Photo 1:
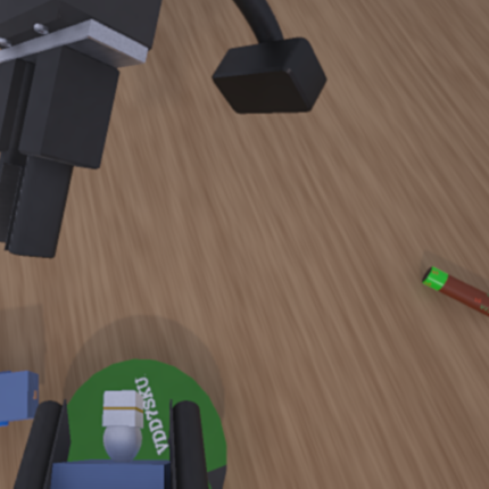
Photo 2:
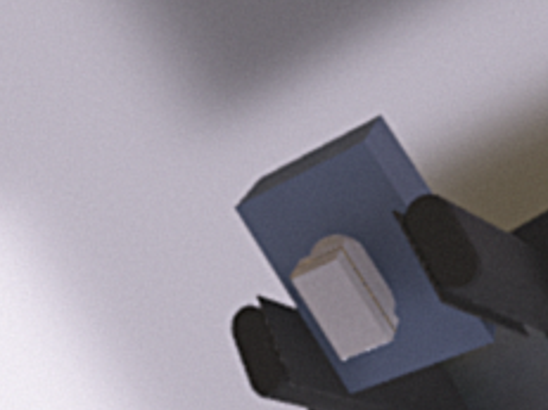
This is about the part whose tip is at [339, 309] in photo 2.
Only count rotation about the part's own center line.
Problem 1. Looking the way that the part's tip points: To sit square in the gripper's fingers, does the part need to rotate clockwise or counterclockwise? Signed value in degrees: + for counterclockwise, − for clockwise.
-7.2
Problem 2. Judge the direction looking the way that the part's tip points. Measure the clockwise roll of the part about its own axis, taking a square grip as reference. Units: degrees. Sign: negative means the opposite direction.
-7.2
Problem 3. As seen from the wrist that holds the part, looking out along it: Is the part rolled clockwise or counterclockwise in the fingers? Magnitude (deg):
7.2 deg counterclockwise
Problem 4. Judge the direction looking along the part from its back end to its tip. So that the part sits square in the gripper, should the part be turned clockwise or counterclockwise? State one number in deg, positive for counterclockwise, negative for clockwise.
-7.2
